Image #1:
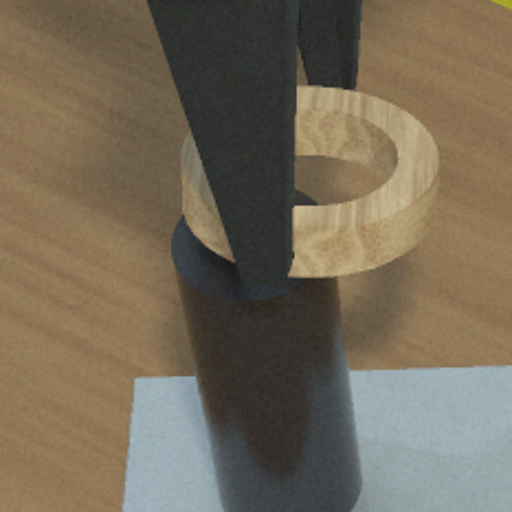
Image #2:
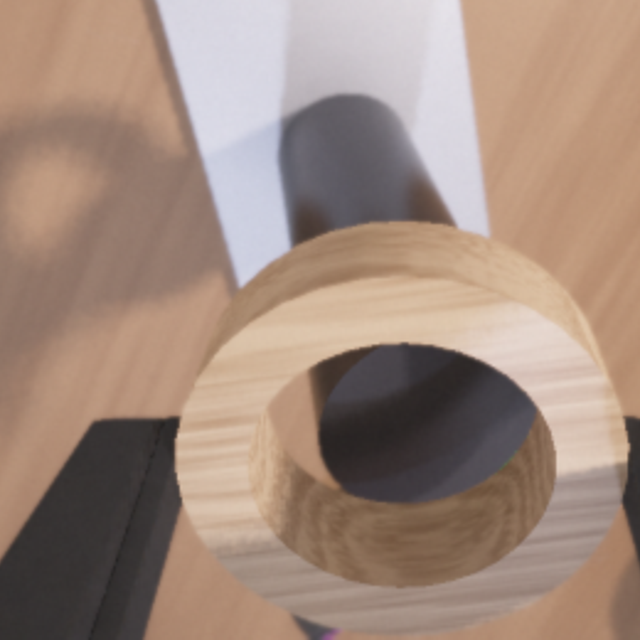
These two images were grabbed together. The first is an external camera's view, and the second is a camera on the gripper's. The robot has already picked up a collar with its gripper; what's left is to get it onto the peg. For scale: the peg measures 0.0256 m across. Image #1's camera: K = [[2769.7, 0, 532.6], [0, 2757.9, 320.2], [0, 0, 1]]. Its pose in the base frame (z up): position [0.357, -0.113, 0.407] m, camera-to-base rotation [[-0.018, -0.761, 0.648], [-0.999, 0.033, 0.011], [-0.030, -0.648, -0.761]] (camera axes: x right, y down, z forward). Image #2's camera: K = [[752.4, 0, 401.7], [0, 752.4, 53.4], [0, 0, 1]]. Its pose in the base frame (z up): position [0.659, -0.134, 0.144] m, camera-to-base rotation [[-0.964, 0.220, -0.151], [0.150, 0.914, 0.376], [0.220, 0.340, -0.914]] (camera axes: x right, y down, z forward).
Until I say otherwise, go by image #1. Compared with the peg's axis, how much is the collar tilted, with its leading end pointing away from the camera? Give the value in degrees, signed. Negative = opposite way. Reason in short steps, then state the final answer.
Leading end at (309, 203)
10 mm back along its center line: (310, 151)
If it were straight, that would be at (304, 159)
The difference has a component of 8.9 px farther from the camera
At about 4.6 px/mm, that's 8.9 / 4.6 = 1.9 mm
Its tail end leans asin(1.9 / 10) = 11° that way, so its leading end points closer to the camera
=> -11
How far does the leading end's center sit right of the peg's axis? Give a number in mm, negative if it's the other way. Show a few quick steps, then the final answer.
Leading end at (309, 203), peg at (251, 240)
Gap along the axis ≈ 4.9 mm
Pushed straight on, it lands at (312, 224)
Its miss has a component of 63.0 px right
Scale that way ≈ 6.31 px/mm
Offset = 63.0 / 6.31 = 10.0 mm
=> 10.0
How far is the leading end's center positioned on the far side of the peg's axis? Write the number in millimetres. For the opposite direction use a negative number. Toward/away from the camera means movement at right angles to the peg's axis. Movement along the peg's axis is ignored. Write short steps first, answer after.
Image #1: leading end at (309, 203), peg at (251, 240)
Image #2: leading end at (402, 397), peg at (431, 420)
Let g be the gap along the axis, d the offset away from image #1's camera, and s the offset to the right in image #1
s ≈ 10.0 mm
In image #1 it looks 4.4 mm out along the axis: 0.68 g + 0.74 d - 0.01 s = 4.4
In image #2 it looks -2.1 mm across the axis (right is positive): -1.0 d - 0.05 s = -2.1
Solving: g = 4.9 mm, d = 1.6 mm
=> 1.6
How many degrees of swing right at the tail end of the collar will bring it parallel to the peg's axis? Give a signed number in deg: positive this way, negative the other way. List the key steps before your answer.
Leading end at (309, 203)
10 mm back along its center line: (310, 151)
If it were straight, that would be at (304, 159)
The difference has a component of 7.7 px right
At about 6.45 px/mm, that's 7.7 / 6.45 = 1.2 mm
Its tail end leans asin(1.2 / 10) = 7° that way, so its leading end points left
=> -7
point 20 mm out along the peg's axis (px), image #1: (237, 153)
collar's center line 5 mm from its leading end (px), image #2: (402, 436)
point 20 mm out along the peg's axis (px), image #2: (490, 600)
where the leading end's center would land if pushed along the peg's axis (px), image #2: (392, 362)
